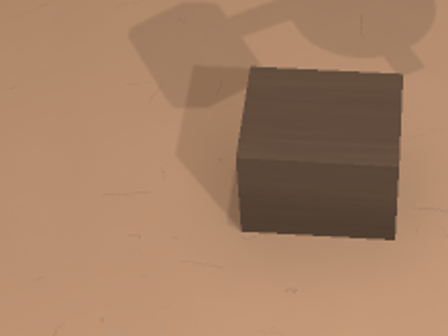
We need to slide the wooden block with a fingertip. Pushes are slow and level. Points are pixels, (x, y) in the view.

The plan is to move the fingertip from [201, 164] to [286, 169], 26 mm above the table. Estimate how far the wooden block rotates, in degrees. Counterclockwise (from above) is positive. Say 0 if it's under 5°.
20
